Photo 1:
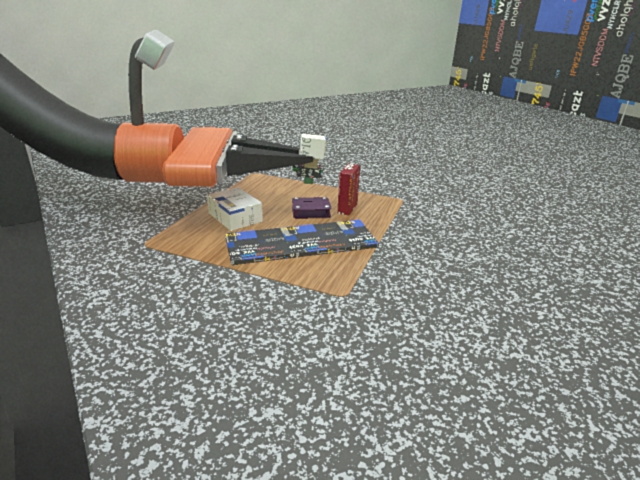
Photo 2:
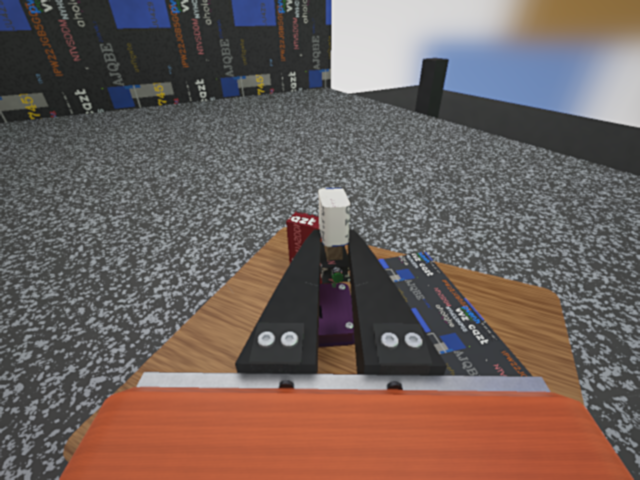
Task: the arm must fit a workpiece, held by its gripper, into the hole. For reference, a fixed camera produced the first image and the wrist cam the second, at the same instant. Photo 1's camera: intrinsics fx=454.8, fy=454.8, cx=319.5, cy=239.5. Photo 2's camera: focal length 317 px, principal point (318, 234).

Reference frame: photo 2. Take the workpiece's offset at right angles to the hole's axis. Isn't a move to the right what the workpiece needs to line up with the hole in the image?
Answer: No
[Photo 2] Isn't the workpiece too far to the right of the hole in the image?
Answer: Yes
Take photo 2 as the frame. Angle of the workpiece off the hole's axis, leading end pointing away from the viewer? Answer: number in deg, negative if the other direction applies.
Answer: -6
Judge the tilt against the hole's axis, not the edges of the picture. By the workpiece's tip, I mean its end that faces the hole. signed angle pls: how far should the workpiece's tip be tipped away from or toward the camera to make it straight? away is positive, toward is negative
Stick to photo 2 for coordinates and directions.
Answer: +6°
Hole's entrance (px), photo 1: (307, 201)
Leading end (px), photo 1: (308, 183)
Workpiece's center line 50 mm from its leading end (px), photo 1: (313, 144)
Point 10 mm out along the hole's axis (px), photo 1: (307, 194)
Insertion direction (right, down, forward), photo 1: [-0.03, 0.88, 0.48]
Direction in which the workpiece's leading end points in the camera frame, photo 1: [-0.14, 0.87, 0.47]
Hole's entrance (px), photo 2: (320, 311)
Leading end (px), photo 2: (333, 282)
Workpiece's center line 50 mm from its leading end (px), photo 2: (333, 212)
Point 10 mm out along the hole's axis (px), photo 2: (320, 301)
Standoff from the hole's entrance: 28.0 mm
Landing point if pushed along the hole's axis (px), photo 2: (332, 312)
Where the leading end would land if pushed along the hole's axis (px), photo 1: (307, 204)
